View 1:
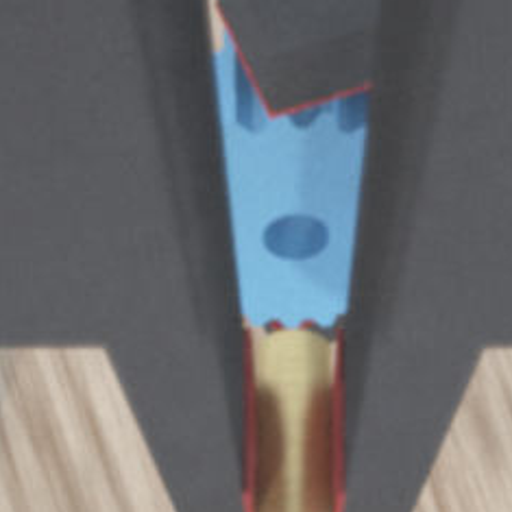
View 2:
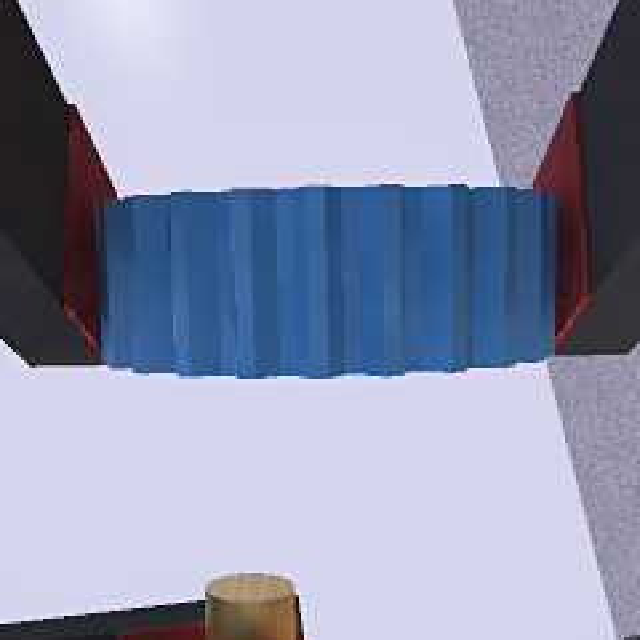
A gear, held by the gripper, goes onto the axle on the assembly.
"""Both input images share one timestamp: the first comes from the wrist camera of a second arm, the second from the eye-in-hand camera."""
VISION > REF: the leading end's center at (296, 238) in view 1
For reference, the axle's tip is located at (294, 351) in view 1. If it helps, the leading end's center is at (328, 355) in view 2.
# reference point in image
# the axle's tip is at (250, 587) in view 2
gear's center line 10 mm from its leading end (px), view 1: (294, 191)
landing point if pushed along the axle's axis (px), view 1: (296, 386)
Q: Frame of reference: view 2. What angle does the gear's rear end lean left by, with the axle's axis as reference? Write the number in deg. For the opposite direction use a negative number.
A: 1.3
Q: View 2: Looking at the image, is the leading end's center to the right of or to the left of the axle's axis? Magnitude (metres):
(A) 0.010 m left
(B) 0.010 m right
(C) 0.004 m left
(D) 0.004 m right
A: B
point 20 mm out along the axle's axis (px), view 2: (248, 436)
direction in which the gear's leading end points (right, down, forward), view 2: [0.02, 0.99, 0.17]
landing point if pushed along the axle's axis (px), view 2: (327, 588)
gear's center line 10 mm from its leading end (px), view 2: (326, 274)
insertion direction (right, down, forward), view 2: [0.00, 0.98, 0.20]
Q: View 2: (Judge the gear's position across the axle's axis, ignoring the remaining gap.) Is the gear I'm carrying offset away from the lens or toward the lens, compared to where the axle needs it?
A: It's offset toward the lens.
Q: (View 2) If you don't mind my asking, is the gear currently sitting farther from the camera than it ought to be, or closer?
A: closer
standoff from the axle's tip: 0.030 m
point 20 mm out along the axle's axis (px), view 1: (294, 246)
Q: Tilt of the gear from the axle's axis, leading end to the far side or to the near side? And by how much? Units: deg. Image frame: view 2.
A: 1.7° to the near side
